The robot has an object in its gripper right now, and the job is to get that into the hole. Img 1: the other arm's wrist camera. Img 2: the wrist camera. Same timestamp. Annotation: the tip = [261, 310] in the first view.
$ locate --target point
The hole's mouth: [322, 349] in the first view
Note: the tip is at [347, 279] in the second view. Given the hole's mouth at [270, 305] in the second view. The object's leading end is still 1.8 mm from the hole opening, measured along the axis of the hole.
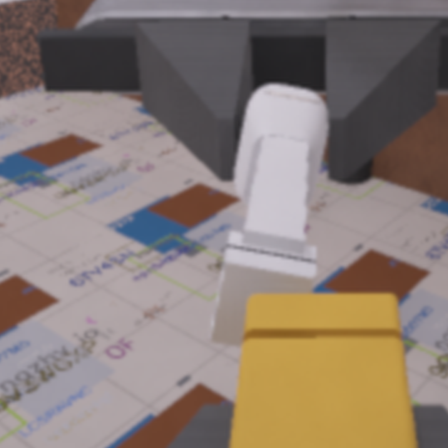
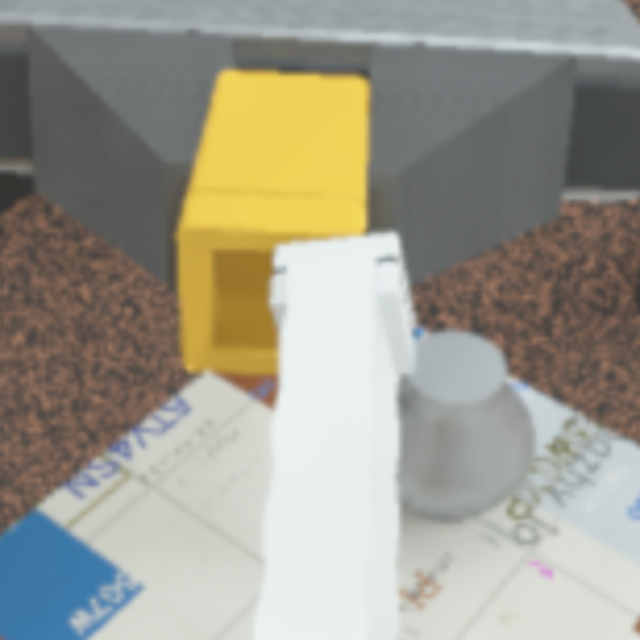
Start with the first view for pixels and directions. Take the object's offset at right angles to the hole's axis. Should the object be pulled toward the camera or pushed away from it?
pushed
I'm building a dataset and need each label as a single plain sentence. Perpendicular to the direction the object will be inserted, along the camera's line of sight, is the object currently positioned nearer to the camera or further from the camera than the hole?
It is positioned nearer to the camera.
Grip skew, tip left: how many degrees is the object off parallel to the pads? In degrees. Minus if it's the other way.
0
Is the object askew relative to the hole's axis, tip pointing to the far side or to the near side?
near side
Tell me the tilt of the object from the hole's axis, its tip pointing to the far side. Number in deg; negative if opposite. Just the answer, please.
-12
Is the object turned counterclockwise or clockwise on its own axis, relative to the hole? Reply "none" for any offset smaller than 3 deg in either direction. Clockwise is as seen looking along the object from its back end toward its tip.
counterclockwise
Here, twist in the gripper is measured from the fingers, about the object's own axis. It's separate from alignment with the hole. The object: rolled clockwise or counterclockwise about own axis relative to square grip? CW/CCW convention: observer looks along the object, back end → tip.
counterclockwise
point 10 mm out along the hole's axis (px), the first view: [322, 297]
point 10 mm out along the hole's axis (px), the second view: [262, 361]
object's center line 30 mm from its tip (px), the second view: [336, 520]
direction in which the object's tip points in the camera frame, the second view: [0.00, -0.69, 0.72]
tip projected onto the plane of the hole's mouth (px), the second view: [347, 269]
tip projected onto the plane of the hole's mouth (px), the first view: [260, 320]
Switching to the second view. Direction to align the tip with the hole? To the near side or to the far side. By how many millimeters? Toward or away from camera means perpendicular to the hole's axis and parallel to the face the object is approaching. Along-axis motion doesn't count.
far side, 5.6 mm
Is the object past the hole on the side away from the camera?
No
